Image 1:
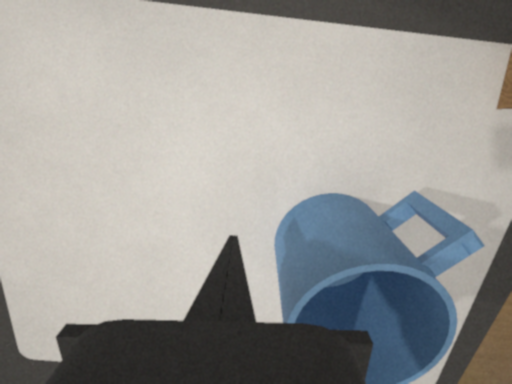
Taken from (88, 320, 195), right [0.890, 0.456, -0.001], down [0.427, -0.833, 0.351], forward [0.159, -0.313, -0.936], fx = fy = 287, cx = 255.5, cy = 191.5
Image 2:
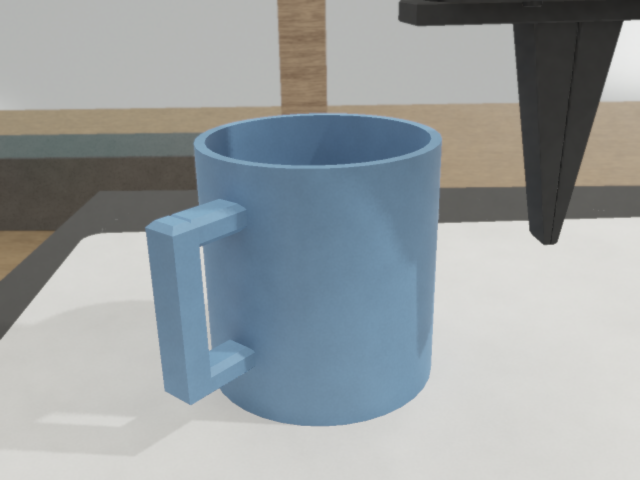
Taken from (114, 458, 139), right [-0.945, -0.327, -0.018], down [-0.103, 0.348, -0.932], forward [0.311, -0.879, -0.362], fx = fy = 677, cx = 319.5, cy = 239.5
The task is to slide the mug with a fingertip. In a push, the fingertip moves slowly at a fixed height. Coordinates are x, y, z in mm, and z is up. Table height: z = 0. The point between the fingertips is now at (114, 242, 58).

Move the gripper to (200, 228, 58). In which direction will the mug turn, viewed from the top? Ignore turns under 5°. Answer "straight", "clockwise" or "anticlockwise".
anticlockwise
